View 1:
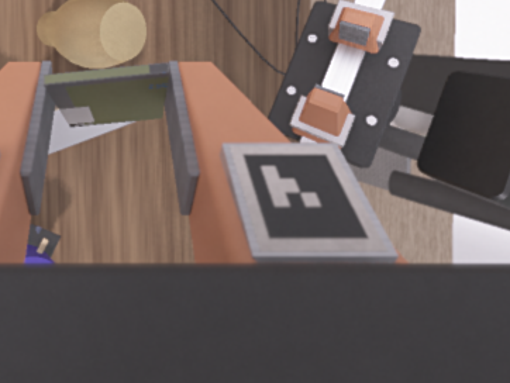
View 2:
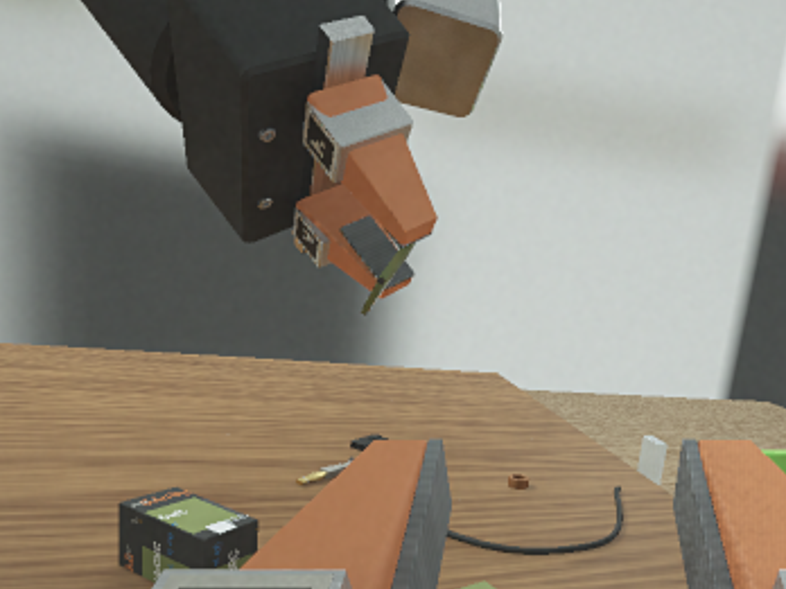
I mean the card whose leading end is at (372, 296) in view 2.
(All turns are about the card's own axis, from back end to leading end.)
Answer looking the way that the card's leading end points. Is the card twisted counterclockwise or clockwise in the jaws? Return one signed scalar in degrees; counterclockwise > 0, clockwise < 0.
4

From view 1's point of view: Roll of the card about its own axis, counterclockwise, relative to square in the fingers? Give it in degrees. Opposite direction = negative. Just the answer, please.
4

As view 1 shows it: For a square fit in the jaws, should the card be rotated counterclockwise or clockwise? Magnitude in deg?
clockwise, 4 degrees
